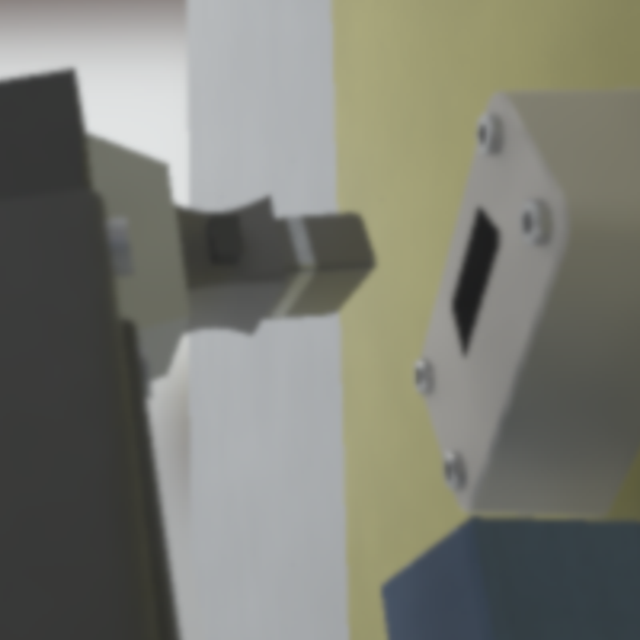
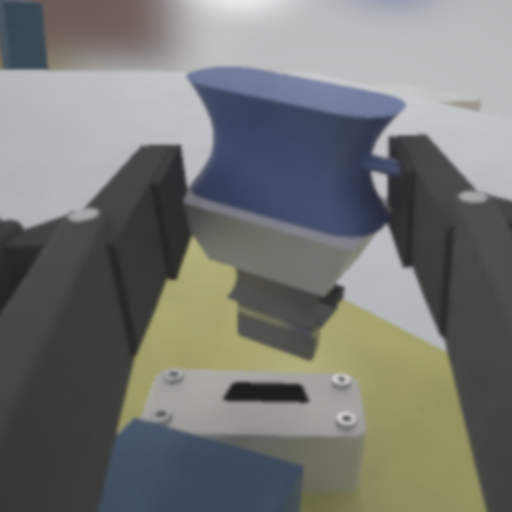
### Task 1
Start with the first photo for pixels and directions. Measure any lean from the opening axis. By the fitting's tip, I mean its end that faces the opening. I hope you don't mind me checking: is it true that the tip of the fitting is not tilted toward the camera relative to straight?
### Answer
Yes

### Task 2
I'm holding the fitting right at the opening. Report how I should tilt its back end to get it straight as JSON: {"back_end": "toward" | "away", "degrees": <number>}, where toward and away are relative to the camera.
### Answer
{"back_end": "away", "degrees": 4}

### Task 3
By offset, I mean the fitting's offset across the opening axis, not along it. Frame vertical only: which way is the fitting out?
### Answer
Toward the top

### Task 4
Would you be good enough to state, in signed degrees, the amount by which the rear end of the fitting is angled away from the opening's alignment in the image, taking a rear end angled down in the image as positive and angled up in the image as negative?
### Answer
+4°

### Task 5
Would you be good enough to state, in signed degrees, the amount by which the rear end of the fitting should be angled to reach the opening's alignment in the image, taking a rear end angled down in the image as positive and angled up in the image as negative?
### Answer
-4°

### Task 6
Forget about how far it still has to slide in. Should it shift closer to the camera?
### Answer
No
